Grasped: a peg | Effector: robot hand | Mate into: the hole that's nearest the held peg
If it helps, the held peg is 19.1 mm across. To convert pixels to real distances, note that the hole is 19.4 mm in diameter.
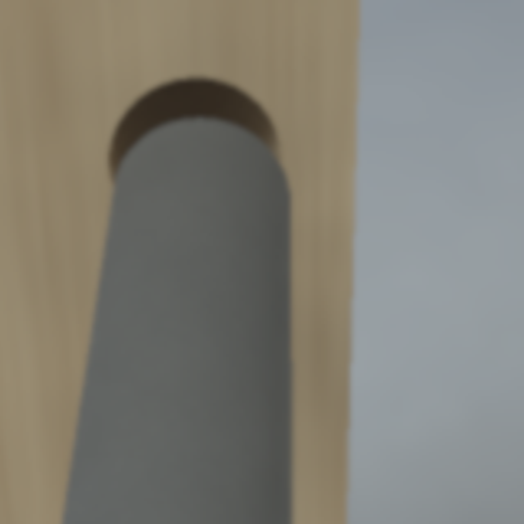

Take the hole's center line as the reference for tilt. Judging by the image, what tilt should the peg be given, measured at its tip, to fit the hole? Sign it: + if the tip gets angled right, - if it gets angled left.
-6°
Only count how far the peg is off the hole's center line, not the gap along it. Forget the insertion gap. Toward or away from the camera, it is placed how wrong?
Too much toward the camera
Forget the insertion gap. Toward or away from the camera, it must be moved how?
Away from the camera
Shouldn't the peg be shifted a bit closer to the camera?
No
